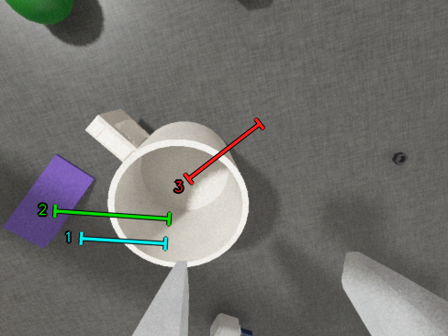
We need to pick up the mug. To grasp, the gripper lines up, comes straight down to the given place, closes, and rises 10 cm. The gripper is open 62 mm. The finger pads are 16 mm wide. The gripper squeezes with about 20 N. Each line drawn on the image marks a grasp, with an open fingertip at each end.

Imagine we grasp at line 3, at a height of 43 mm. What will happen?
It's held firmly, and lifts cleanly.
